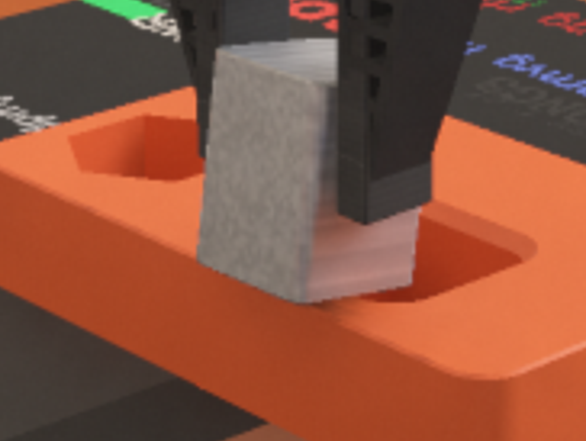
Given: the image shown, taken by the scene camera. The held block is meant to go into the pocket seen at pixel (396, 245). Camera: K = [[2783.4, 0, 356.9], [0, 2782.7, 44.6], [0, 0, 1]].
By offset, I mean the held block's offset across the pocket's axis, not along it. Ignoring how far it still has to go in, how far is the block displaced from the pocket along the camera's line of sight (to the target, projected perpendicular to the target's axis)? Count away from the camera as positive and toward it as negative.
-13.4 mm
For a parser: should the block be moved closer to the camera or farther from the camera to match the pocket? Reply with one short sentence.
It should be moved farther from the camera.
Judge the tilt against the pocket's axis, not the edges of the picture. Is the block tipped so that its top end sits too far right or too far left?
right
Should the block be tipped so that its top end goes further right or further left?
left
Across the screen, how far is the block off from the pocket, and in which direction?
11.8 mm to the left
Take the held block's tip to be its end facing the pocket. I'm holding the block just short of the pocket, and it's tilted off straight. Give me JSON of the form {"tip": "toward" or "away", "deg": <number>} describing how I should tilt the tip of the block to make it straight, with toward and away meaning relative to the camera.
{"tip": "away", "deg": 7}
